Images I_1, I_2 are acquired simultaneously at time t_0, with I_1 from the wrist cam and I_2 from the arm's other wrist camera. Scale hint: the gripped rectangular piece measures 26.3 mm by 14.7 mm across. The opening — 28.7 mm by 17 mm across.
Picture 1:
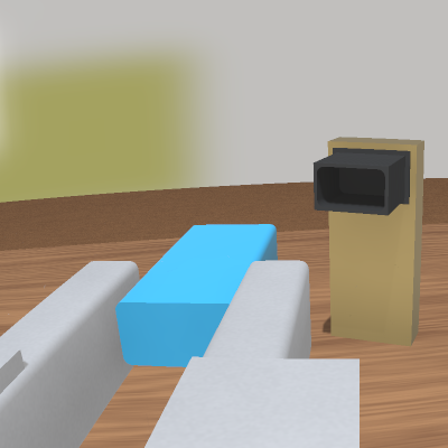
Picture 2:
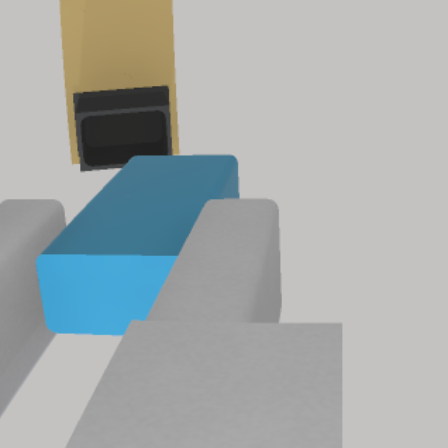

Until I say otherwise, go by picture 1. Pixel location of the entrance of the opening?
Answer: (350, 188)
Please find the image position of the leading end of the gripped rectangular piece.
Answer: (234, 248)
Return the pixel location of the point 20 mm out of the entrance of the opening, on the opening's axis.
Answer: (333, 199)
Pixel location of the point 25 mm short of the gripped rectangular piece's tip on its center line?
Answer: (215, 276)
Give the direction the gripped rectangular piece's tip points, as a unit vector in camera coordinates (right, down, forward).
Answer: [0.00, -0.33, 0.94]
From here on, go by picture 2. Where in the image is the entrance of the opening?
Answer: (124, 138)
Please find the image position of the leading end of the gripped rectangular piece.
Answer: (184, 184)
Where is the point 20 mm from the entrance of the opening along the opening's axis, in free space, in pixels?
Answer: (126, 152)
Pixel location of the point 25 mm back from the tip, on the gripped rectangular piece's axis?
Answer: (161, 220)
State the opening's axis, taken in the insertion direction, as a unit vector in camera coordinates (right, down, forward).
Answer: [-0.30, -0.30, 0.91]
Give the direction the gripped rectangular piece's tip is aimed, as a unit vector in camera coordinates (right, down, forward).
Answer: [0.00, -0.33, 0.94]
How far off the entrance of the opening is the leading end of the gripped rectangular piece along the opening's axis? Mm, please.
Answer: 73 mm
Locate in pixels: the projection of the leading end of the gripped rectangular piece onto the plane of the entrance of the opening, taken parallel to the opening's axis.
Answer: (162, 124)
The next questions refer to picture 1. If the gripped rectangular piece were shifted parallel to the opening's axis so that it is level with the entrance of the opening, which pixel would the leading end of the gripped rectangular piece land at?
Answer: (320, 195)
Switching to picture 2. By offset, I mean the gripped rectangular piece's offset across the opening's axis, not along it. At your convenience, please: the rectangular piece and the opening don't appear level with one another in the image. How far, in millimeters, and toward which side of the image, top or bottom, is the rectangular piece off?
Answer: Toward the top, 4 mm
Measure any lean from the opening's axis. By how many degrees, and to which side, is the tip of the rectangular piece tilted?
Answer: 17° to the right
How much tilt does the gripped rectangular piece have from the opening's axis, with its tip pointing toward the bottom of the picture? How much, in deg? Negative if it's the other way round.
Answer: -1
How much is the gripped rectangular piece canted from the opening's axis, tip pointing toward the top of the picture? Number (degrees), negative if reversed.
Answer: +1
